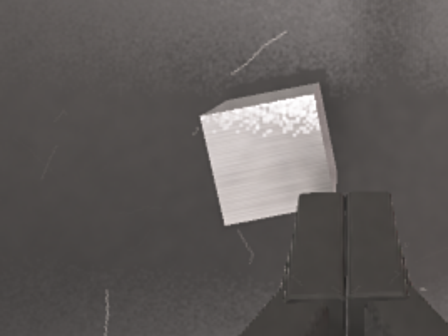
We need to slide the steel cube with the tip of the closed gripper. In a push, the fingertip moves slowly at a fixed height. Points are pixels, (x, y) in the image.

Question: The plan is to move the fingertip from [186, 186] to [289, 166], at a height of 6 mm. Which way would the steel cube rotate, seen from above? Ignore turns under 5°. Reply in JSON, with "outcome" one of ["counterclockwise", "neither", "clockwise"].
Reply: {"outcome": "counterclockwise"}
